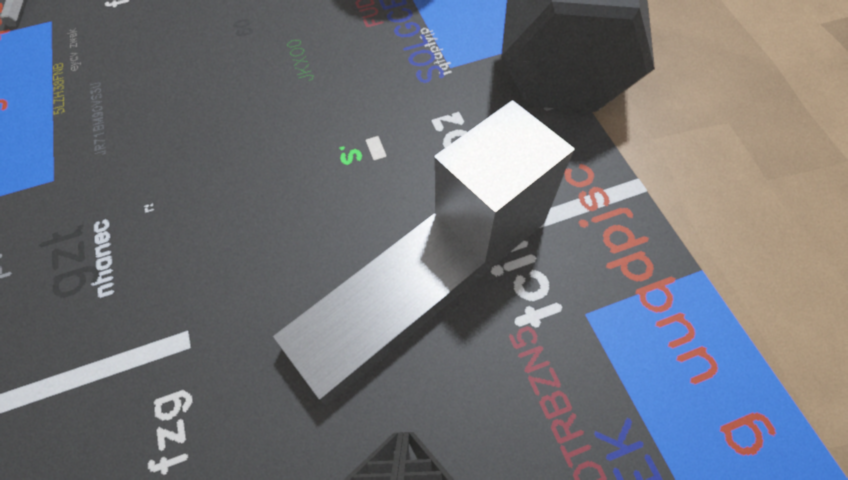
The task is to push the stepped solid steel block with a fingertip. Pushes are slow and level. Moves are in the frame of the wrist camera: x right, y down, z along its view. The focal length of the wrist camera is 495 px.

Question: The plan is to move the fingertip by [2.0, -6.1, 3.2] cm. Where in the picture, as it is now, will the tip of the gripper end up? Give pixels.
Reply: [456, 253]

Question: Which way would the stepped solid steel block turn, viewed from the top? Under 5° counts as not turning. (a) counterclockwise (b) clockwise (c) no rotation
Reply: b

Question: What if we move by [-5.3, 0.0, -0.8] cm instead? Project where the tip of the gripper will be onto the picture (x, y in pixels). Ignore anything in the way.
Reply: [235, 448]

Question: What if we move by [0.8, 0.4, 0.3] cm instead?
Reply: [427, 446]

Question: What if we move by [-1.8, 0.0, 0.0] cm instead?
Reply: [351, 438]

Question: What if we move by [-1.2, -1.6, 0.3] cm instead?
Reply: [369, 388]
